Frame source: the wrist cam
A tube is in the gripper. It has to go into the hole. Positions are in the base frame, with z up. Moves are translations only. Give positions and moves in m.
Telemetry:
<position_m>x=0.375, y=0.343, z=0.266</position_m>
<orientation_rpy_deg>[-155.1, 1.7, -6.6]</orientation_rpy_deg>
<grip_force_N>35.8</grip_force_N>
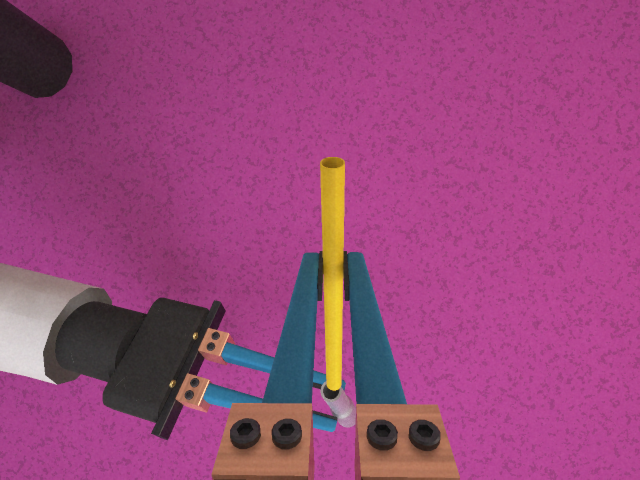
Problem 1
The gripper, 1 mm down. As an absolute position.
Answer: x=0.375, y=0.343, z=0.265
